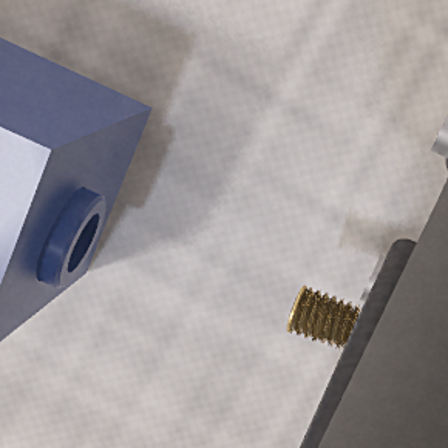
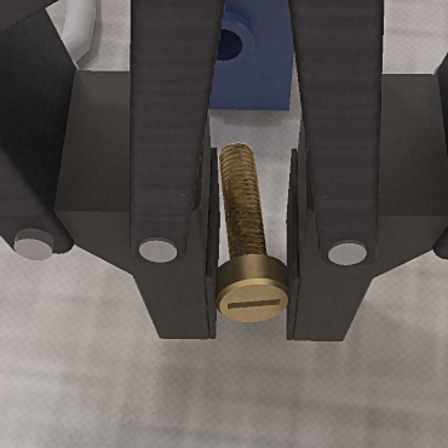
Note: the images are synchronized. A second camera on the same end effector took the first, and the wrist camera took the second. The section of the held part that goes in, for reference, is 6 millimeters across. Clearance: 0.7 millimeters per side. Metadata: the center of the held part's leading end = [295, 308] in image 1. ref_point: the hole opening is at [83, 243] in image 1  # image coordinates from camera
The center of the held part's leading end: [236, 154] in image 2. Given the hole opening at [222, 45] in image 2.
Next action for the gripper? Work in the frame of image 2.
Swing the held part's back end 6° left and 5° farther from the camera, pivoting on its tip. Move the held part 0.31 cm left. Then slide it straight in.
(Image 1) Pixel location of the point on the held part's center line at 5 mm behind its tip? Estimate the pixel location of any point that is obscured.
[336, 322]
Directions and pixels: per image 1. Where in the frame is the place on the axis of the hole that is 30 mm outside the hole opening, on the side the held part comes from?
[331, 350]
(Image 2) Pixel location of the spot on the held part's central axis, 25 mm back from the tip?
[250, 278]
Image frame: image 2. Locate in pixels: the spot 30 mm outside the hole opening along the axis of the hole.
[216, 184]
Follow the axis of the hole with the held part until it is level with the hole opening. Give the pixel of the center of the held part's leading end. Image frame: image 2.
[239, 44]
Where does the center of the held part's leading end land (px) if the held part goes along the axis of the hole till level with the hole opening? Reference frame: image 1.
[92, 219]
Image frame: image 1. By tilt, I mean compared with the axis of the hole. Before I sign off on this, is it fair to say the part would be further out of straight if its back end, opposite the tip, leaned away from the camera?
No
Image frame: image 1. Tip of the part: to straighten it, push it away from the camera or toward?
Toward
